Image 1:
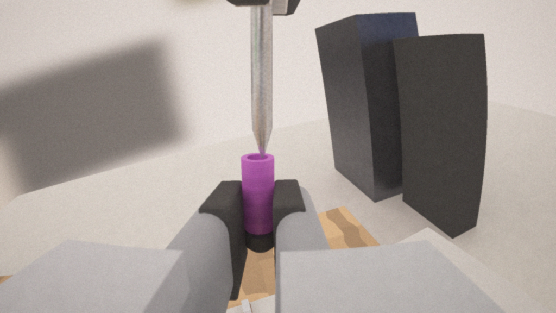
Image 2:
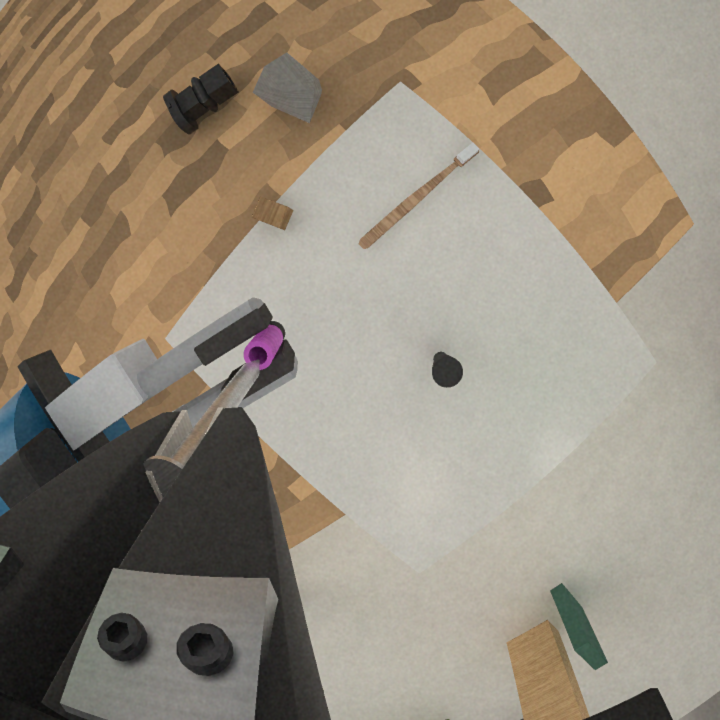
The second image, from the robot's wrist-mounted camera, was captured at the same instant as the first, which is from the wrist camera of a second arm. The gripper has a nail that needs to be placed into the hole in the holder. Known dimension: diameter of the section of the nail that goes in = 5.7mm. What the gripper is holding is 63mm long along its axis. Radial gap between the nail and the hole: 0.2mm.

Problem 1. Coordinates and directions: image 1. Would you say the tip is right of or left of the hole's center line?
Right
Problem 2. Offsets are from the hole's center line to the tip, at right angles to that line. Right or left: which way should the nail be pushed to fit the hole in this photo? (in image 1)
It should be pushed to the left.
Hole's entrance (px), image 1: [257, 157]
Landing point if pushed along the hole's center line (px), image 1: [262, 157]
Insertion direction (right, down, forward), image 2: [-0.04, -0.30, 0.95]
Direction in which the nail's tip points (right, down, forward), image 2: [0.05, -0.35, 0.94]
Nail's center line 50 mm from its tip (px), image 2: [194, 447]
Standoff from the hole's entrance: 0.000 m
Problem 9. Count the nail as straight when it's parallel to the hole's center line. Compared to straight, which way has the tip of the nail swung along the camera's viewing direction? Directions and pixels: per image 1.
Away from the camera
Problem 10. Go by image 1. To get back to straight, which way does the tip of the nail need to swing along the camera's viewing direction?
Toward the camera
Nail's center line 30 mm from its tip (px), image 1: [261, 49]
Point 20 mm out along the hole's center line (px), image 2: [243, 377]
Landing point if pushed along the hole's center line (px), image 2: [258, 360]
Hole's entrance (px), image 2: [257, 355]
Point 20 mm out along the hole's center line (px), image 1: [256, 86]
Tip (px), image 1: [262, 157]
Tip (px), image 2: [258, 360]
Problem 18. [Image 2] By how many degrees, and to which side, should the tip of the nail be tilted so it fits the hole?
5° to the left
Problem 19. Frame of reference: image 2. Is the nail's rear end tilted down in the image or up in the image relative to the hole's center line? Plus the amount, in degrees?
Down, 3°
